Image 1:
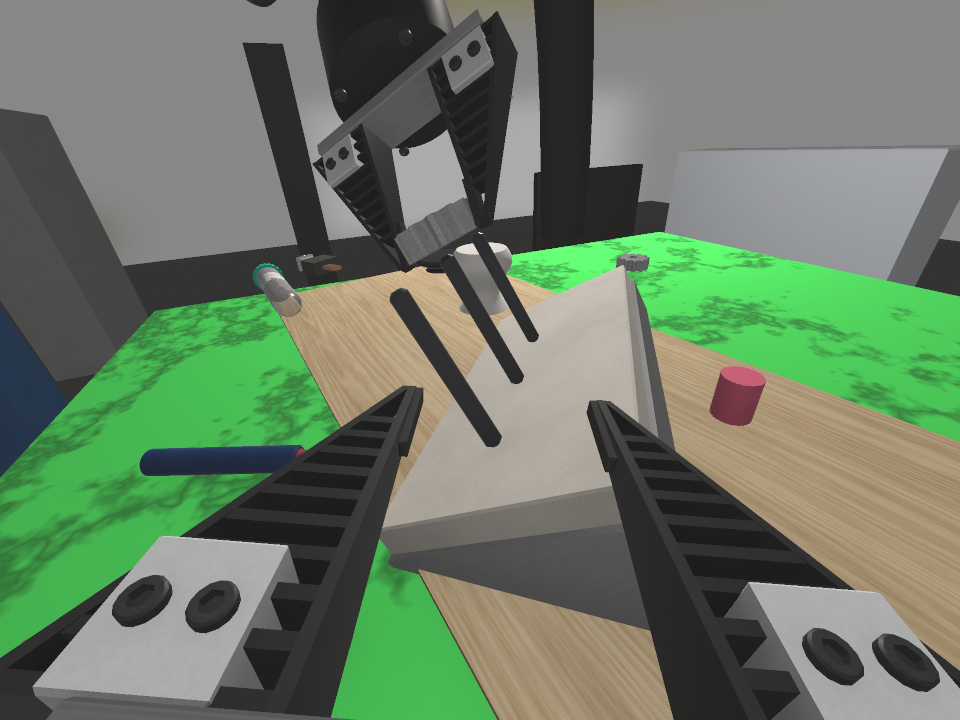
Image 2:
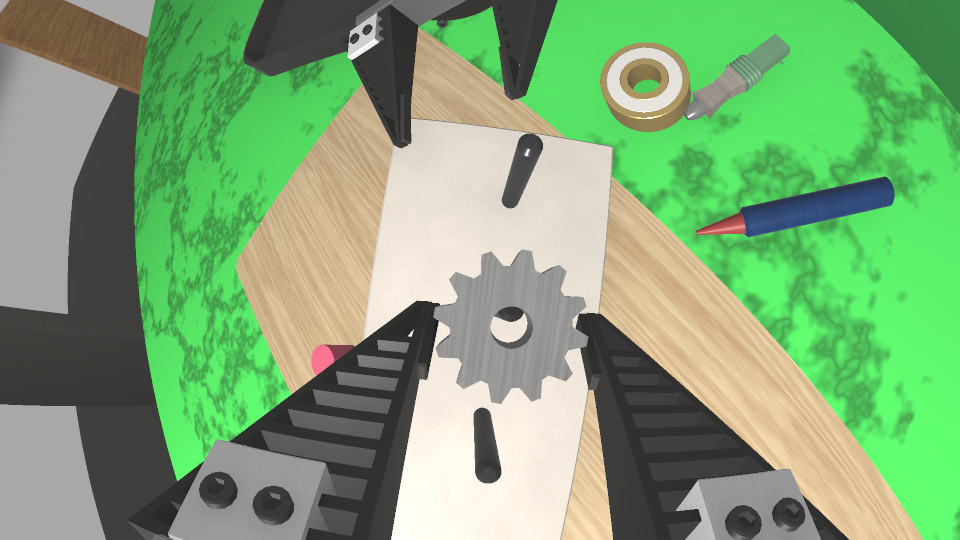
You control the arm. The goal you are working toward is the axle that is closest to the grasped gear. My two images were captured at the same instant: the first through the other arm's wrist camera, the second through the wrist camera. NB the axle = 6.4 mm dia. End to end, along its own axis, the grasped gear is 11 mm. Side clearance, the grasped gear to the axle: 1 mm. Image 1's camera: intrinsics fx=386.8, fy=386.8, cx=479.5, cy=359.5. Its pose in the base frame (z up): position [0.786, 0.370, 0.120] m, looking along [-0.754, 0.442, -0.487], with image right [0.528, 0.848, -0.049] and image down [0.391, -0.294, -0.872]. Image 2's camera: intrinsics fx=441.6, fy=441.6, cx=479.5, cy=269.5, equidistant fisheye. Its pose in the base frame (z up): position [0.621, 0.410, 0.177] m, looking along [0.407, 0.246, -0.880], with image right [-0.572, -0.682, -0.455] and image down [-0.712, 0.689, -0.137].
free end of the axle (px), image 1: (444, 255)
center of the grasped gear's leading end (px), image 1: (444, 245)
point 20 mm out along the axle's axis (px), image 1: (415, 207)
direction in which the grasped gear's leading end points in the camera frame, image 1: [0.47, 0.84, 0.27]
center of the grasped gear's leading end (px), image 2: (508, 323)
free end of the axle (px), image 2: (511, 308)
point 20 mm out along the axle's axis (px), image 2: (521, 308)
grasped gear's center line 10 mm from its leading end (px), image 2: (511, 327)
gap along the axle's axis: 3 mm
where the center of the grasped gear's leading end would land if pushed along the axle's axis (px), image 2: (507, 323)
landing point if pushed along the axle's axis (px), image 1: (449, 252)
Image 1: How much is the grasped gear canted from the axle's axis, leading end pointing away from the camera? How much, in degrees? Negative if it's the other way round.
-2
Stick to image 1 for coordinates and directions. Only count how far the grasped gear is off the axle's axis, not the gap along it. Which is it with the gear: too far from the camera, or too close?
Too far from the camera, 3 mm.
